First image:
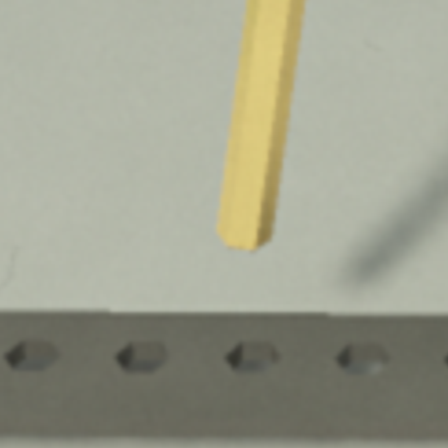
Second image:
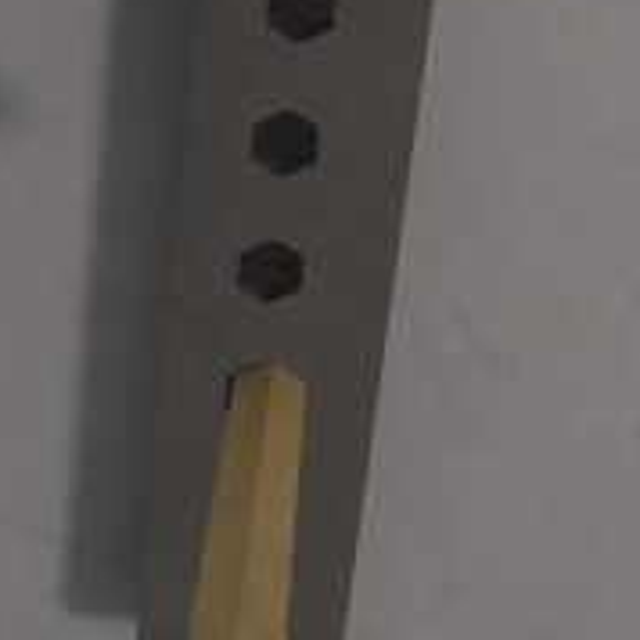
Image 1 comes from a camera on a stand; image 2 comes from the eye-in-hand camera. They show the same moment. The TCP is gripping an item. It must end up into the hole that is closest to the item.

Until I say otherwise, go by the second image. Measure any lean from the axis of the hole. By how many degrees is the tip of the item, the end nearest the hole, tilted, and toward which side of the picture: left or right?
3° to the right
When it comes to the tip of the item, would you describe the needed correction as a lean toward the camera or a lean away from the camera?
Toward
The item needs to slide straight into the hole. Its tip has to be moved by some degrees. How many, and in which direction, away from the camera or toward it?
10 degrees, toward the camera.
